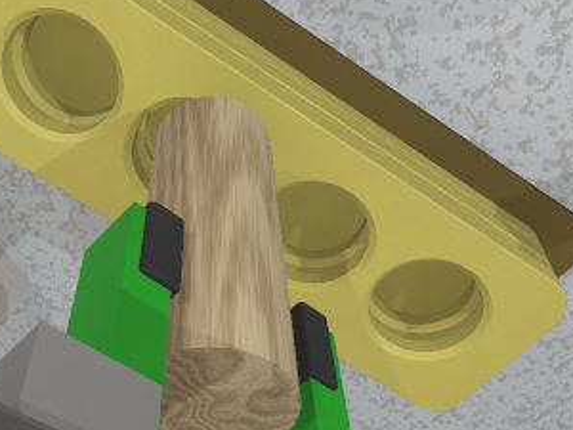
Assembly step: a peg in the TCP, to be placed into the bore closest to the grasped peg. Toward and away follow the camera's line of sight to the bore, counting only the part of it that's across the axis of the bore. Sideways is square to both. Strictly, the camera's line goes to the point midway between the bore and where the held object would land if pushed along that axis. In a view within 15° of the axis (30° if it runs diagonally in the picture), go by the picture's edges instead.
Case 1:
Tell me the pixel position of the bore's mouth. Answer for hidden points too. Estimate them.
(187, 161)
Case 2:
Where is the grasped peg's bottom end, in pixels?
(212, 148)
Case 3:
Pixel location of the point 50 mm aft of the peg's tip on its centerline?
(211, 281)
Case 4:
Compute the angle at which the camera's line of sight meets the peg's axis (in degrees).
31.8°
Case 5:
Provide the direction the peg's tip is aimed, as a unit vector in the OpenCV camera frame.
[0.00, -0.63, 0.78]
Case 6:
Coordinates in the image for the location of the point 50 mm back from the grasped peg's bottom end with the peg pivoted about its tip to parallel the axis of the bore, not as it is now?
(171, 248)
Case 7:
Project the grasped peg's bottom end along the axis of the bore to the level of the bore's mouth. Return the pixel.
(219, 132)
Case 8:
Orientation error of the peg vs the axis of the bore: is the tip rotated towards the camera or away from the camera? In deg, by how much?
Towards, 4.9°
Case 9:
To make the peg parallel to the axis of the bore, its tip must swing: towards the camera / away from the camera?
Away
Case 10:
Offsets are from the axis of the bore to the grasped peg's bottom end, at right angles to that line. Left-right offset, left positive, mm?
-5 mm
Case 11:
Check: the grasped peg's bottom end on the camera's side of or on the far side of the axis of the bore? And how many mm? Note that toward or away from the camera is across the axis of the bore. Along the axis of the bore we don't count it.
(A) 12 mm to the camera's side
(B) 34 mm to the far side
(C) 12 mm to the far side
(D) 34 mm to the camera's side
A
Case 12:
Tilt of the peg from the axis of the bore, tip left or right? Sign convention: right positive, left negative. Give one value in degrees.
-11.7
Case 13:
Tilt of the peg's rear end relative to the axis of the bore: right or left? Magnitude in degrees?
Right, 11.7°
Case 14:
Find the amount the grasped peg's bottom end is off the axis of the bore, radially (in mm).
13 mm
